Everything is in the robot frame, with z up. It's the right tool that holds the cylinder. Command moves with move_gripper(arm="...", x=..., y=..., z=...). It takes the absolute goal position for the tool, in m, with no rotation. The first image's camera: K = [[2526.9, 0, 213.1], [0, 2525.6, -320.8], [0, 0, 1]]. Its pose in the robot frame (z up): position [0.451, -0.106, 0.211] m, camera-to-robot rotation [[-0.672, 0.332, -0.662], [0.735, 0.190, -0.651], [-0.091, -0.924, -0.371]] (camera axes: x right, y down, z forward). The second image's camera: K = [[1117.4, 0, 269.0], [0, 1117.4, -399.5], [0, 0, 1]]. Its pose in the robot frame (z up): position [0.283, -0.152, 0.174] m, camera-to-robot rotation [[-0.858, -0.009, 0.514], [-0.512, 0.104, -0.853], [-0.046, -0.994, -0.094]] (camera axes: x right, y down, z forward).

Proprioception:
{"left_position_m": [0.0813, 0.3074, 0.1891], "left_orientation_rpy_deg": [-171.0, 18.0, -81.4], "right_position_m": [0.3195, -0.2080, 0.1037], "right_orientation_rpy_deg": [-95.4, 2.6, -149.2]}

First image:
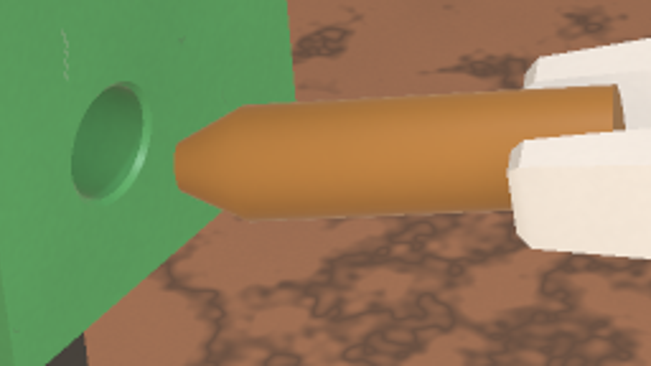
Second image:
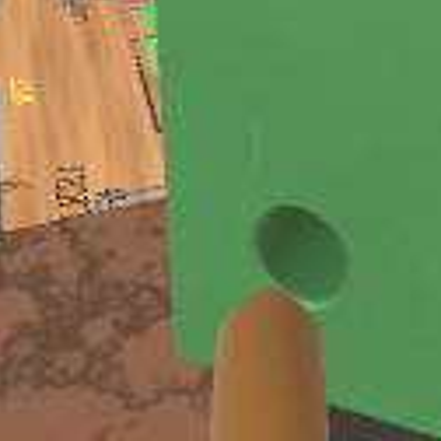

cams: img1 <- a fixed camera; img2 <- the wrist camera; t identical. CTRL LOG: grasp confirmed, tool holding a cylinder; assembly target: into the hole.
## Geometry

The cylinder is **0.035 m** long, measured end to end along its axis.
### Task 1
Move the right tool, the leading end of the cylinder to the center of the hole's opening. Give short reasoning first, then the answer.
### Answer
Now at [0.3195, -0.2080, 0.1037]
Move by [0.0008, -0.0070, -0.0001]
x: 0.3195 + 0.0008 = 0.3203
y: -0.2080 - 0.0070 = -0.2150
z: 0.1037 - 0.0001 = 0.1036
So: move_gripper(arm="right", x=0.3203, y=-0.2150, z=0.1036)

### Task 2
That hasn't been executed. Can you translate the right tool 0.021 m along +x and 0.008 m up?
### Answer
move_gripper(arm="right", x=0.3405, y=-0.2080, z=0.1117)
